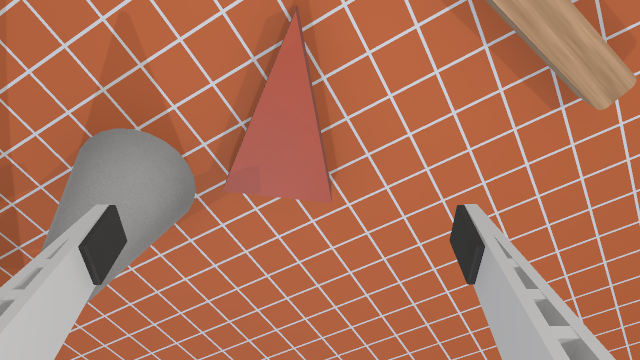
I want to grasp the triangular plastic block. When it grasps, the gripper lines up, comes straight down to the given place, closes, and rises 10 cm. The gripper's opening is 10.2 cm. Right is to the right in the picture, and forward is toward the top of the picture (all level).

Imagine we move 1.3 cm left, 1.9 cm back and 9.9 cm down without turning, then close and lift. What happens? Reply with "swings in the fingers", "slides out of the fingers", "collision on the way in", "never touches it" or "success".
success

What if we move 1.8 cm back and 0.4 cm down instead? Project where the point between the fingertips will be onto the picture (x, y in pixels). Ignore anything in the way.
[290, 258]

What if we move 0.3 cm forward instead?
[287, 214]
